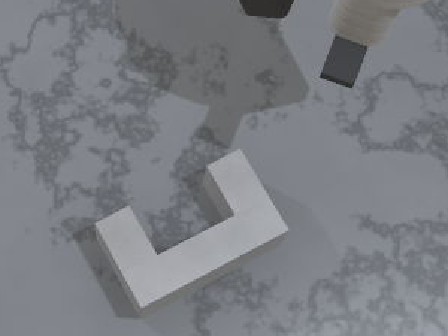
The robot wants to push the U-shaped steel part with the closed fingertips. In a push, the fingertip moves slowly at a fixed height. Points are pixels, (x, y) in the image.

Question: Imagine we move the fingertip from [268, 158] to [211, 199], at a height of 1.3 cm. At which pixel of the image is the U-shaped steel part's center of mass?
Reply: [194, 242]

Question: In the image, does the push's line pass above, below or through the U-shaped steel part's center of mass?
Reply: Above it

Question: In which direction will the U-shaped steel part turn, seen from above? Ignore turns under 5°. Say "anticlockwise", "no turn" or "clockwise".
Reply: anticlockwise
